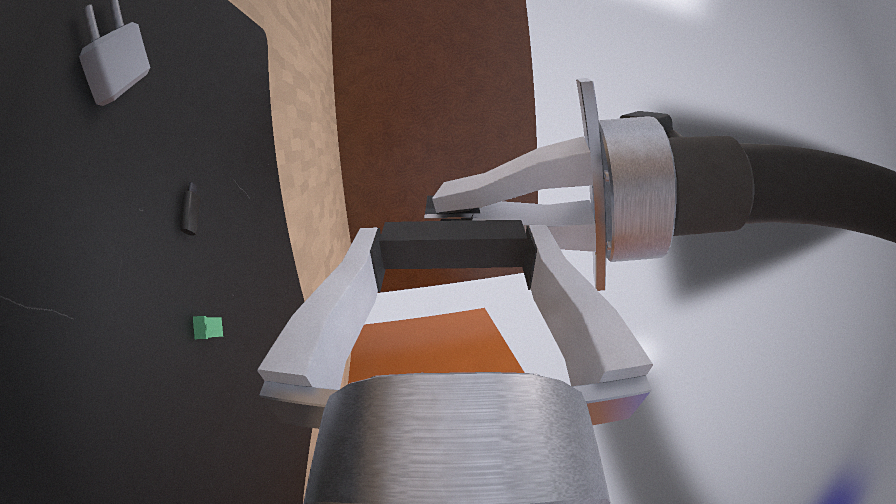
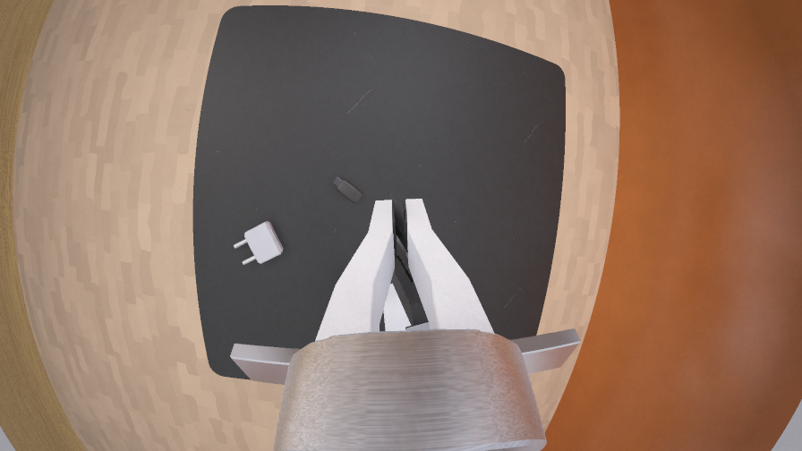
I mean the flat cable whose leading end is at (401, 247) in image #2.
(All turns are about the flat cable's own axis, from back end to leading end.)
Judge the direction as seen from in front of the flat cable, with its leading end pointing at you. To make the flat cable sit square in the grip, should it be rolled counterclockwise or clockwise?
counterclockwise
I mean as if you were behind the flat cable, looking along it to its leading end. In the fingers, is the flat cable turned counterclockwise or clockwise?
counterclockwise
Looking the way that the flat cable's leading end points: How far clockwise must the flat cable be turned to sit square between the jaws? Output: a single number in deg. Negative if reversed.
13
